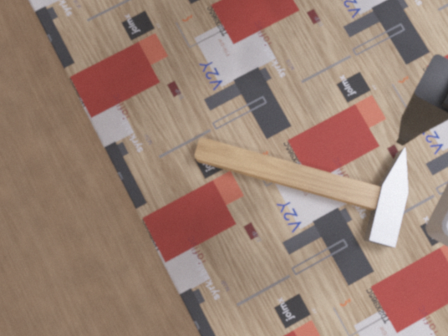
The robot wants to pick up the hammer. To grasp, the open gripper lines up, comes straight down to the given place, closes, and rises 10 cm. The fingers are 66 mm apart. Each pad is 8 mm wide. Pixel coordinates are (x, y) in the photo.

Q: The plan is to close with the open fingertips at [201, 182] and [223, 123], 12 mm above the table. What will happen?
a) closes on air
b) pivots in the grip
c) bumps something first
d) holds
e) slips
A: b
